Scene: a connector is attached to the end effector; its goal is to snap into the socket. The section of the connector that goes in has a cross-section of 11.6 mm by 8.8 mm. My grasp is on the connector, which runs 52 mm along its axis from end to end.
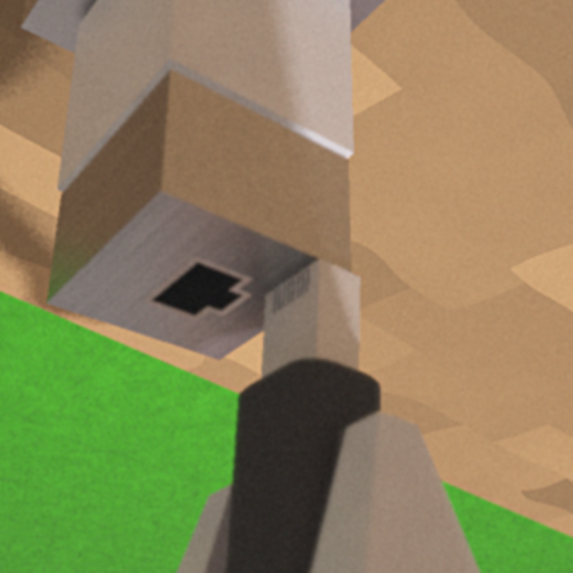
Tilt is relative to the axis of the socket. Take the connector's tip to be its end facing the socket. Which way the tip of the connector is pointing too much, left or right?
It points too much to the right.

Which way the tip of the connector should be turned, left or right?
It should be turned to the left.

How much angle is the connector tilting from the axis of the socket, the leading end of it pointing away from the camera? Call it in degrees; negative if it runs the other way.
-1

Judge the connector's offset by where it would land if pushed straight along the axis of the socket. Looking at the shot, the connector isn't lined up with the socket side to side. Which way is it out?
Right

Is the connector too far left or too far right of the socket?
right

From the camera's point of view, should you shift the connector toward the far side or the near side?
The far side

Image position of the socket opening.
[196, 289]

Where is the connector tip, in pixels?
[312, 284]

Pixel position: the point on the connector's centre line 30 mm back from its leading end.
[304, 504]

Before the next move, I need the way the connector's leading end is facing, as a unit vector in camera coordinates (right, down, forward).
[0.03, -0.91, 0.42]

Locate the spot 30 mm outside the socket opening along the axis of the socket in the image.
[184, 506]

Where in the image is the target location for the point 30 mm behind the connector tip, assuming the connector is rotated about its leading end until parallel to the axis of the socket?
[312, 504]

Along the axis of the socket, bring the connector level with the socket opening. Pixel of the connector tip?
[312, 282]

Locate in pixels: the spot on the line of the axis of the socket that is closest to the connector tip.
[196, 292]
